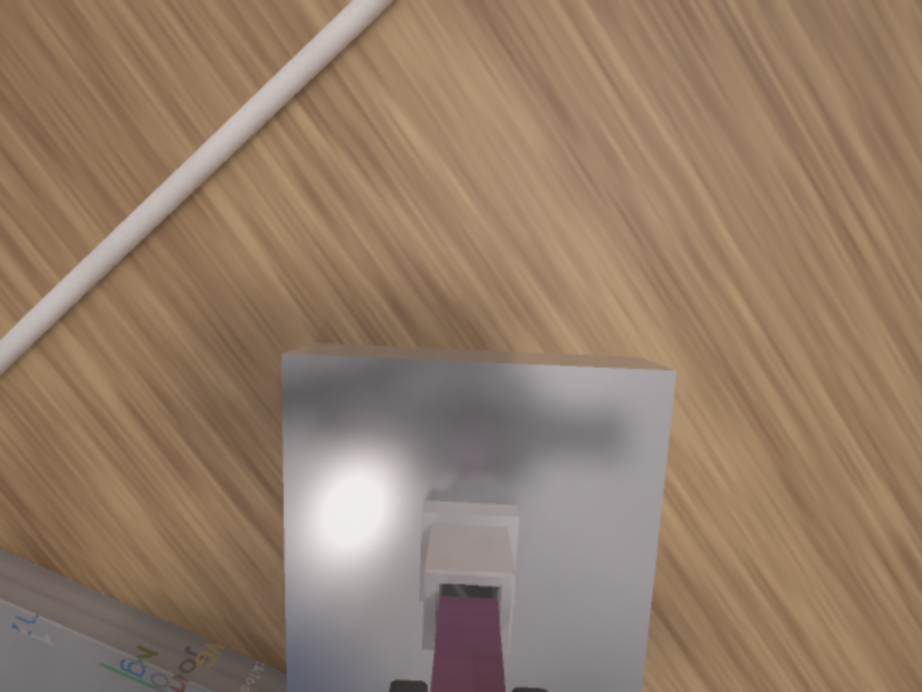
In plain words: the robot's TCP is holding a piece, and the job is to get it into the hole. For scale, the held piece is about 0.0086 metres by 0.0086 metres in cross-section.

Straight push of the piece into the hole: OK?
Yes. It's lined up and straight, so slide it straight in.

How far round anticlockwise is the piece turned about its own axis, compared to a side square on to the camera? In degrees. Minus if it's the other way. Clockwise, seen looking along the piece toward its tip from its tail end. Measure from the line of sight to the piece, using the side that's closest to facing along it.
-1.8

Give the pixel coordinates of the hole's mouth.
(467, 614)

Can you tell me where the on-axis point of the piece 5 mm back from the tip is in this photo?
(467, 650)

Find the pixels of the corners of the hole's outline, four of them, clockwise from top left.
(439, 585), (498, 588), (495, 642), (437, 638)

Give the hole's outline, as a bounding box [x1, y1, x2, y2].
[437, 585, 498, 642]

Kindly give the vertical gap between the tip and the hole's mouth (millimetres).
1.6

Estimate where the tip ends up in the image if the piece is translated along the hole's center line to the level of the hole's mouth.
(467, 614)
